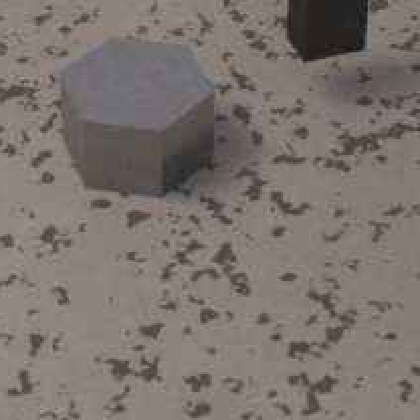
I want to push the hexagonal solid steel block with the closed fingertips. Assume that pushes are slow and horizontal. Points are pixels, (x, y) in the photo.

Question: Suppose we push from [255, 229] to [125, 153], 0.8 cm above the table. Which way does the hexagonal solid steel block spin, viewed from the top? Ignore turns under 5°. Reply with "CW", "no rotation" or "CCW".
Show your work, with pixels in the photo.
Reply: In the photo, it goes mostly left.
The center of mass is at [137, 116]. Projected to the push's height, it's at [137, 128].
The push's line passes below the center of mass.
Pushing left, below the center of mass, turns it clockwise.
Answer: CW
